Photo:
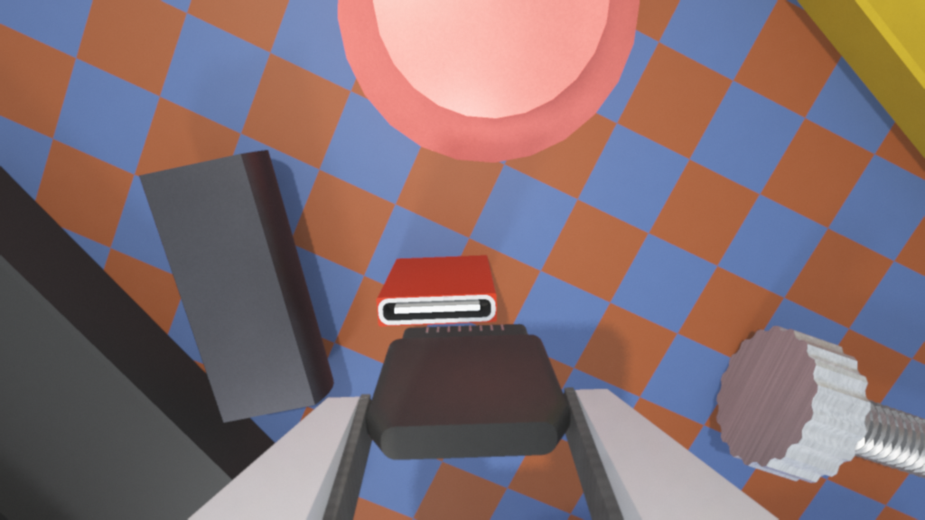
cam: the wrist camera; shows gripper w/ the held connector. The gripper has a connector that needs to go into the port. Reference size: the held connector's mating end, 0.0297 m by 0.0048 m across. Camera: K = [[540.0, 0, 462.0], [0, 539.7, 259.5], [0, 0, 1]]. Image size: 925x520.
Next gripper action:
Shift the connector 7.6 mm left and 0.8 mm away from the camera. Then guide it straight in.
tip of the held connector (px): (465, 334)
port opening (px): (436, 309)
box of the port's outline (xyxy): [382, 298, 491, 320]
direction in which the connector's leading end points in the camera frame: [-0.01, -0.23, 0.97]
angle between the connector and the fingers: 5 deg
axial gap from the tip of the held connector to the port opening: 19.8 mm
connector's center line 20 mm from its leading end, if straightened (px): (466, 370)
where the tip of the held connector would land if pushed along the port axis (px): (464, 308)
